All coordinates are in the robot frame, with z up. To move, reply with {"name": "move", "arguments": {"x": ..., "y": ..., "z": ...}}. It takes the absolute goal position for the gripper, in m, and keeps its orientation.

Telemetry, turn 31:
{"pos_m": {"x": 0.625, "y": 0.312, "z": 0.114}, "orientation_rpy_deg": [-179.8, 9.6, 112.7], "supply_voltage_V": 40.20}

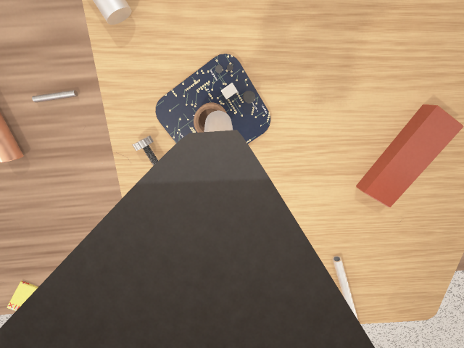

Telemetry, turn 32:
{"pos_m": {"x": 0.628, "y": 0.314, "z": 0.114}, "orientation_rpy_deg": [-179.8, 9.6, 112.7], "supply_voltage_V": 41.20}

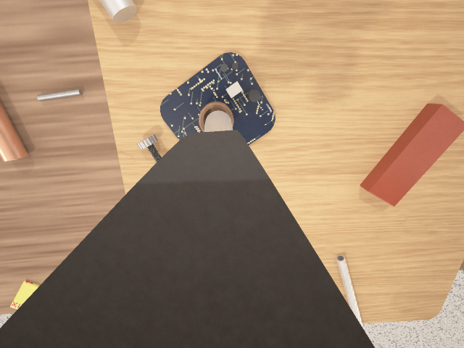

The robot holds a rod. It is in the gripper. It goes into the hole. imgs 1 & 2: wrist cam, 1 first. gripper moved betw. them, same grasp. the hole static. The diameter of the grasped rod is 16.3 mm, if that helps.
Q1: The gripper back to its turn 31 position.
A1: {"name": "move", "arguments": {"x": 0.625, "y": 0.312, "z": 0.114}}
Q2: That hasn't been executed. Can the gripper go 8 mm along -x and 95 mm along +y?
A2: {"name": "move", "arguments": {"x": 0.620, "y": 0.409, "z": 0.114}}
